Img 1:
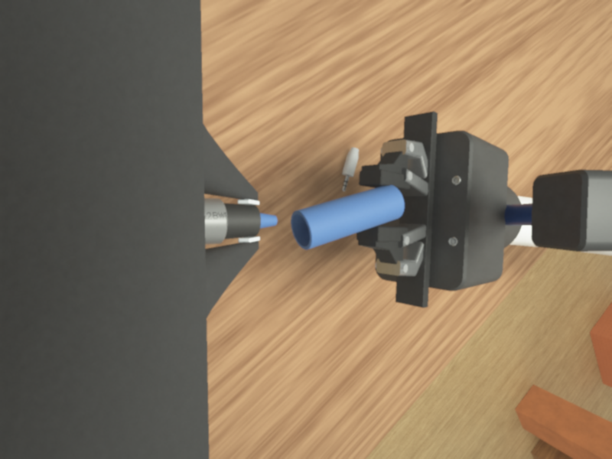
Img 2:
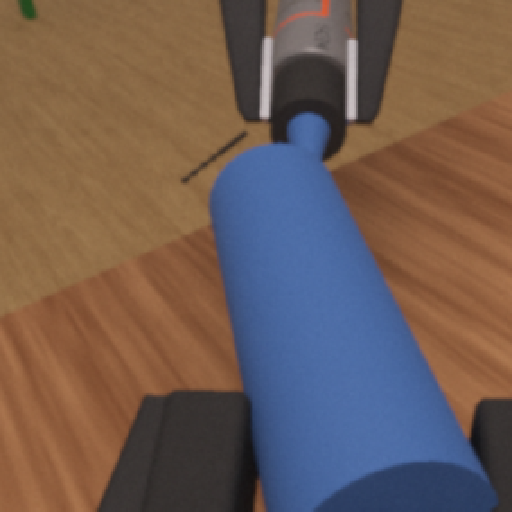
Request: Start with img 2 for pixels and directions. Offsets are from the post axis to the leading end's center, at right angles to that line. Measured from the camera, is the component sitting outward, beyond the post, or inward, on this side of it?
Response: Inward
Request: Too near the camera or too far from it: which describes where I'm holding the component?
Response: Too near the camera.
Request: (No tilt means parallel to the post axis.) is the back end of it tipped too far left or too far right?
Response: right
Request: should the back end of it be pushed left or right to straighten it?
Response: left
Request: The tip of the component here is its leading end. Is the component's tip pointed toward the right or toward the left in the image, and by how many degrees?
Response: Toward the left, 14°
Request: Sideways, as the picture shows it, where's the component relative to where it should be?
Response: Too far left
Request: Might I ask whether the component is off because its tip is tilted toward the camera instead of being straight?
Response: No
